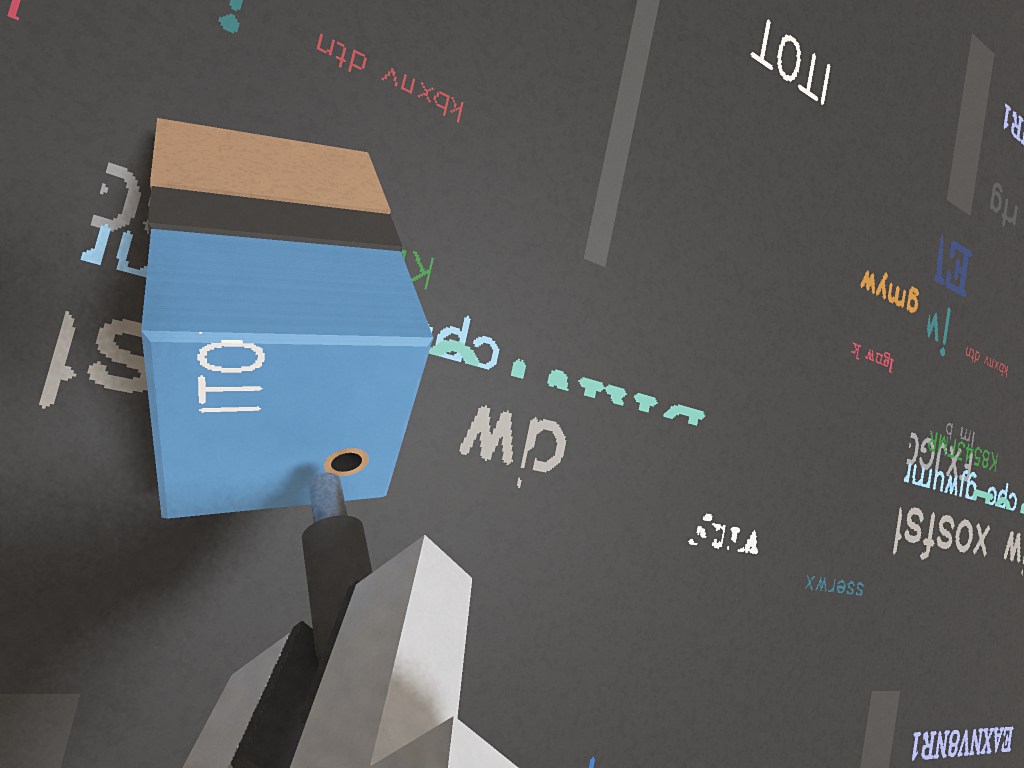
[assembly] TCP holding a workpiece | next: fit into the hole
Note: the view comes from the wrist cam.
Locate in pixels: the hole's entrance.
(346, 462)

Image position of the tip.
(324, 479)

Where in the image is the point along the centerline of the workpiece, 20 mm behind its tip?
(341, 582)

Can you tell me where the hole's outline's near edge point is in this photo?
(345, 453)

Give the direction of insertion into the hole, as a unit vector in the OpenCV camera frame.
[-0.33, -0.70, 0.63]

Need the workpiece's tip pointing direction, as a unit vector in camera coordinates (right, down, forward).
[-0.33, -0.70, 0.63]

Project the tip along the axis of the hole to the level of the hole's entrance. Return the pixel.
(319, 450)

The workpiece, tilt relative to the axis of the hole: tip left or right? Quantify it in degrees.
0.0°

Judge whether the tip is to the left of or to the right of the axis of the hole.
left

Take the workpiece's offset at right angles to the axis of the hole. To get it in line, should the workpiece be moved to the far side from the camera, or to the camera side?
To the far side from the camera, 5.1 mm.

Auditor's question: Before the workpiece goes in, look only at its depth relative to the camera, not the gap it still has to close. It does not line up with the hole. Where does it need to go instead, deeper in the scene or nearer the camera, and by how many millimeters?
Deeper in the scene, 5.1 mm
